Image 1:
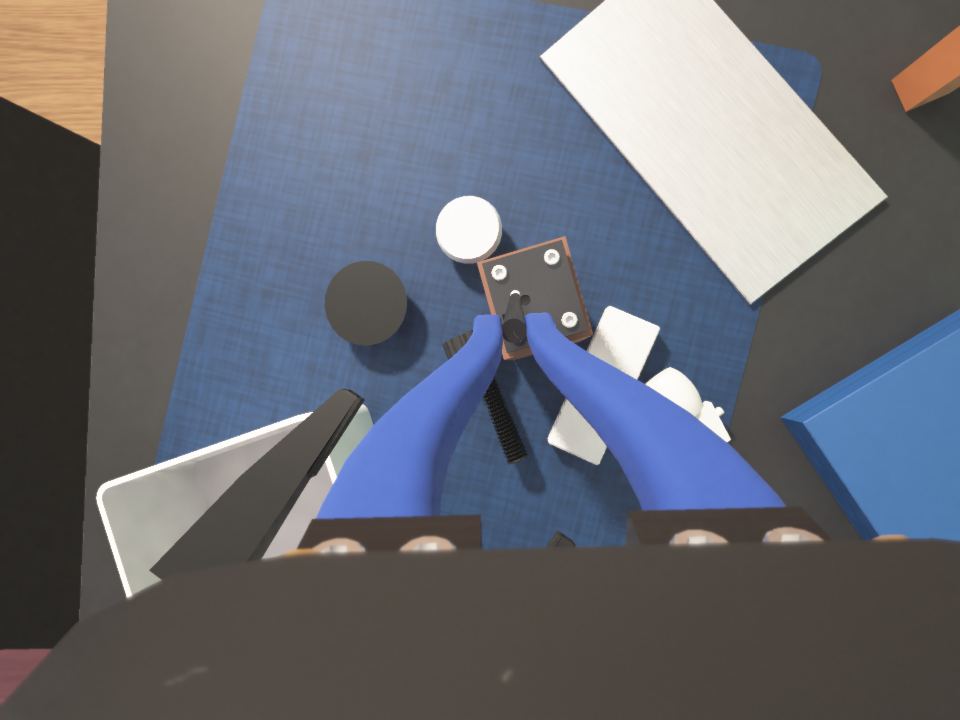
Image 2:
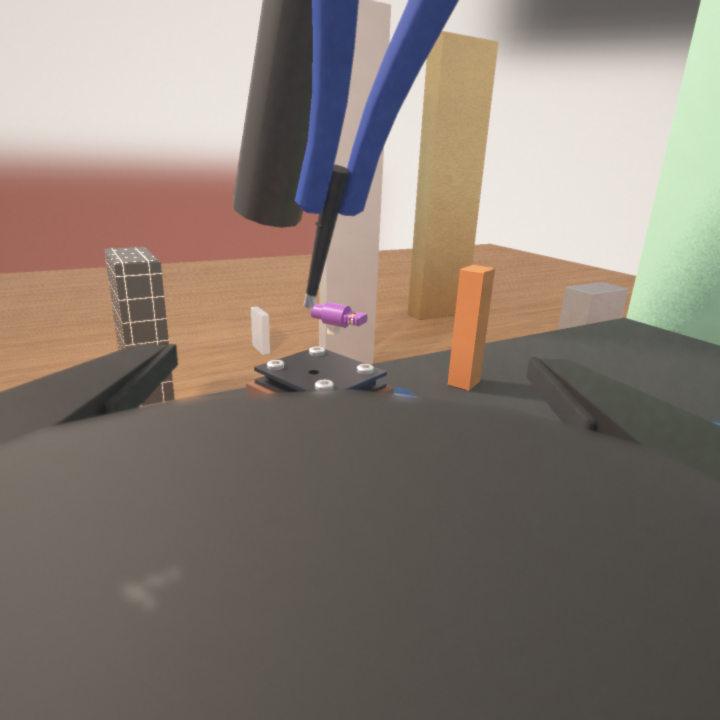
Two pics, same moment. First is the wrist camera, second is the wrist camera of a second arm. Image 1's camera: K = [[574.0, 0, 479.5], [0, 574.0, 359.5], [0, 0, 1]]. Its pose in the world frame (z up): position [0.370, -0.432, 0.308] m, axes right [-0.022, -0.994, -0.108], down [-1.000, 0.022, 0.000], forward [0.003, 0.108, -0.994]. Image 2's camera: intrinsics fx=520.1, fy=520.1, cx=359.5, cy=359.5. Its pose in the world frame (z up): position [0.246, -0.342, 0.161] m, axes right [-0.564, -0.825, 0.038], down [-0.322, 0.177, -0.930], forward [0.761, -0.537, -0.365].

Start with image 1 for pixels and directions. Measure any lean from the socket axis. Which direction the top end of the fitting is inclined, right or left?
It is inclined to the right.
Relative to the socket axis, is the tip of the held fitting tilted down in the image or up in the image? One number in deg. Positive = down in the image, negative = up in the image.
-18.2
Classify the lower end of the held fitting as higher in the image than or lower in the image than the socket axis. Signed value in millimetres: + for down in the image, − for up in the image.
0.9
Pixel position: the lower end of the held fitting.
(515, 295)
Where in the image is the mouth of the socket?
(525, 300)
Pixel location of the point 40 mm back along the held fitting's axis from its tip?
(514, 325)
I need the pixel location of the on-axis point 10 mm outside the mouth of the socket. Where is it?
(524, 297)
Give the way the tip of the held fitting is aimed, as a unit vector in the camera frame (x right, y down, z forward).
[0.07, -0.31, 0.95]
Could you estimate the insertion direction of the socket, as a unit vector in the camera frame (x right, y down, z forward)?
[0.11, 0.00, 0.99]
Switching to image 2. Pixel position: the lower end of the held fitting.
(308, 305)
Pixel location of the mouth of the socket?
(313, 372)
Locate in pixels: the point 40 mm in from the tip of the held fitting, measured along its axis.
(334, 187)
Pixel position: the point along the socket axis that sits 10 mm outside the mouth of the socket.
(314, 345)
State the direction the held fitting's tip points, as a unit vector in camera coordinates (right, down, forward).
[-0.24, 0.79, 0.57]
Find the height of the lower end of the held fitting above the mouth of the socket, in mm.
24.5 mm
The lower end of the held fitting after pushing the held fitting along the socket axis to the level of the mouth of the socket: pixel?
(308, 374)
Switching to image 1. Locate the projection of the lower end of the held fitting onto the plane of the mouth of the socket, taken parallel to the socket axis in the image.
(518, 302)
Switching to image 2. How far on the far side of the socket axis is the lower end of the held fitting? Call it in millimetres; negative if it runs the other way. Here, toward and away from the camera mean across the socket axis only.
-2.0
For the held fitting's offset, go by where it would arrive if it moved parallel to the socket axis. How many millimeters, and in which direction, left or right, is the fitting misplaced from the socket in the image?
1.8 mm, left
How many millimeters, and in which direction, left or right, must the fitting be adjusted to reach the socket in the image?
1.8 mm, right
